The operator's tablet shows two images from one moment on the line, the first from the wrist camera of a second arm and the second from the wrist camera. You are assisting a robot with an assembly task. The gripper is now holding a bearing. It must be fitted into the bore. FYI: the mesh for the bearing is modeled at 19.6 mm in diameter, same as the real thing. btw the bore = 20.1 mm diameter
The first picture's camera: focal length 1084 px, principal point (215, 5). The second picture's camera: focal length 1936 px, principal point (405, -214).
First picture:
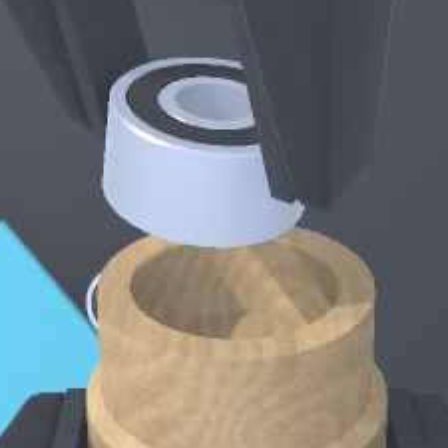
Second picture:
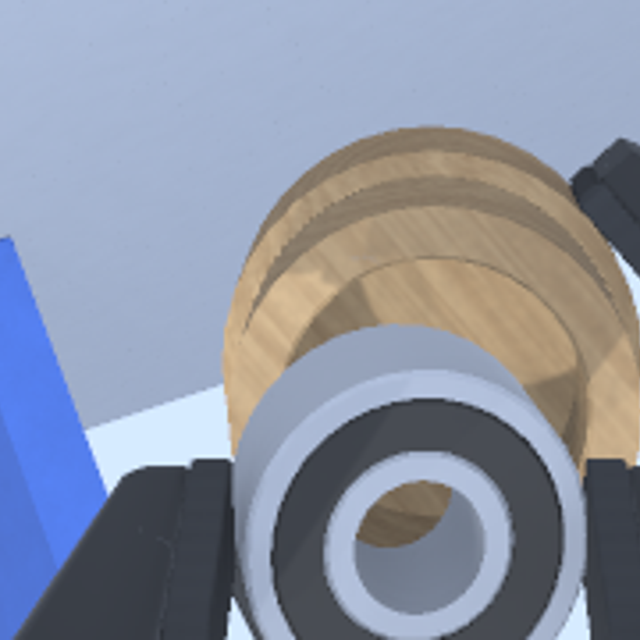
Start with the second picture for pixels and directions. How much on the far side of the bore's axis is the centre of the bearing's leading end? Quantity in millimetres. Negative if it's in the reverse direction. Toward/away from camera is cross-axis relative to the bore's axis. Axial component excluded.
1.3
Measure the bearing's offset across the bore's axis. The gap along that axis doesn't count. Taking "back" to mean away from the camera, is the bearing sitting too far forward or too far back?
too far back
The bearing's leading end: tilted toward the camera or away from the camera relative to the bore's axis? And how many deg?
Toward, 1°
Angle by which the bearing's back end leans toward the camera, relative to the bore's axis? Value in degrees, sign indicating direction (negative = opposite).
-1
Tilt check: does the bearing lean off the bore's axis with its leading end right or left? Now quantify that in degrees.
Left, 10°
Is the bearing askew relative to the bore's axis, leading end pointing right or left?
Left
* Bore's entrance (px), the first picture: (235, 281)
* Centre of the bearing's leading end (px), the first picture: (204, 187)
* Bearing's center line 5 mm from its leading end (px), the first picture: (209, 142)
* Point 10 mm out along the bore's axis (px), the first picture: (234, 186)
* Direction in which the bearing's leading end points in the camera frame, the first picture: [-0.11, 0.92, 0.37]
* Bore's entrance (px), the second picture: (435, 414)
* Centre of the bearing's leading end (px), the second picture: (392, 486)
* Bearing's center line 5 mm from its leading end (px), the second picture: (406, 517)
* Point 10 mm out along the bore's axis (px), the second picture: (437, 466)
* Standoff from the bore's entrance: 9.6 mm
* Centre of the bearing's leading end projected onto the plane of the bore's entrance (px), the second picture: (393, 434)
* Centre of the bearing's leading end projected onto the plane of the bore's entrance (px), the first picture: (205, 277)
